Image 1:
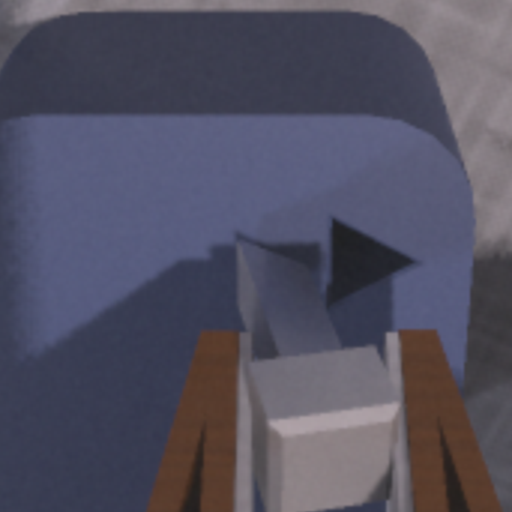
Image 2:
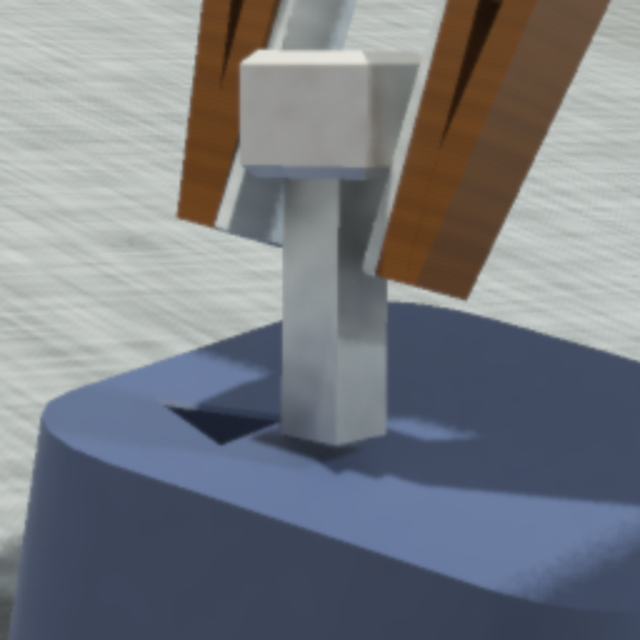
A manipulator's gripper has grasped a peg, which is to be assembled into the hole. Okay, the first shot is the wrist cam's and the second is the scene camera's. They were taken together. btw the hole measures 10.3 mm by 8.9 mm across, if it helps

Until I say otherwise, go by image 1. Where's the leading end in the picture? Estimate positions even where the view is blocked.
[260, 268]
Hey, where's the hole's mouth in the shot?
[359, 264]
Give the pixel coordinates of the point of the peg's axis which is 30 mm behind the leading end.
[333, 462]
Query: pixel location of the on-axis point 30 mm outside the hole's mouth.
[378, 433]
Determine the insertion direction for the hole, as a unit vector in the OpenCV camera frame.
[0.00, -0.39, 0.92]
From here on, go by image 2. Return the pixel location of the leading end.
[334, 442]
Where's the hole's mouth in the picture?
[222, 419]
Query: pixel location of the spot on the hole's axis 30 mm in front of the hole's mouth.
[279, 57]
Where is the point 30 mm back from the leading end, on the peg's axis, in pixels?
[337, 62]
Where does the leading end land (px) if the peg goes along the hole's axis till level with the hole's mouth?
[332, 454]
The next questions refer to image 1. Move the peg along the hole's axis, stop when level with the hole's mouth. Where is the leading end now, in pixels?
[260, 263]
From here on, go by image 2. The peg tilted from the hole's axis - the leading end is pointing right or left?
right
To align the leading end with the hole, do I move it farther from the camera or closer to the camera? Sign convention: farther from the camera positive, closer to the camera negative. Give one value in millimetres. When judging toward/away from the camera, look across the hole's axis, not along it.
4.8
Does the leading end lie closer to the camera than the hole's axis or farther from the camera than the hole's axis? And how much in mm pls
closer, 4.8 mm
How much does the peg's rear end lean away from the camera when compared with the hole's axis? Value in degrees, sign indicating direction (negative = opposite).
11
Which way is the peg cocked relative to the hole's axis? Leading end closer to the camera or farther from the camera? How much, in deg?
closer, 11 degrees
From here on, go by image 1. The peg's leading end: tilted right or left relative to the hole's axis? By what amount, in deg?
left, 12 degrees
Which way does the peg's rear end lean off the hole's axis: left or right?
right
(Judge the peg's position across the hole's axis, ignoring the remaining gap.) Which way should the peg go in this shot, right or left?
It should go right.
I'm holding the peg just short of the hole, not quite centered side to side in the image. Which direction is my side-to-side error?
Leftward.
